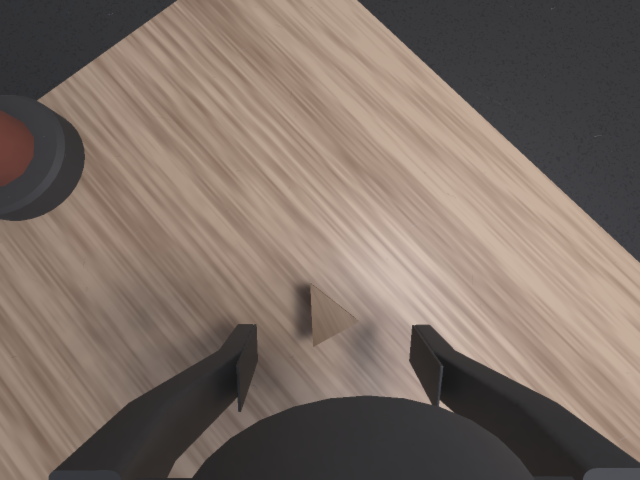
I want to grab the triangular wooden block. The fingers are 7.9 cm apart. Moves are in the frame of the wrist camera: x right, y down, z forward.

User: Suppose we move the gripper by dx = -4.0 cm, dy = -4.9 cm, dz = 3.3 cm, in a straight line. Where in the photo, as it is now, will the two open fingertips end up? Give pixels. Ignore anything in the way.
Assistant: (205, 246) and (330, 247)

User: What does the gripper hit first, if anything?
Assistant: Nothing

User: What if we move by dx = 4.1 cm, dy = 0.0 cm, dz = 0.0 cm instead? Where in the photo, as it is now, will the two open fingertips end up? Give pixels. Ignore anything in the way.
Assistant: (337, 342) and (489, 343)

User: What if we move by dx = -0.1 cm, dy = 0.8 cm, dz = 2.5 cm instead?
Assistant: (264, 340) and (394, 340)

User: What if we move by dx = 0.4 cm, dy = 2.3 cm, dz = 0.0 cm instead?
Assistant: (265, 386) and (418, 386)

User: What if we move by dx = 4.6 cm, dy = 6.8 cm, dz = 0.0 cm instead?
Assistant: (346, 475) and (499, 475)

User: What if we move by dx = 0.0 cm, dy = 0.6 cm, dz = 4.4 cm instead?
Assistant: (272, 326) and (389, 327)
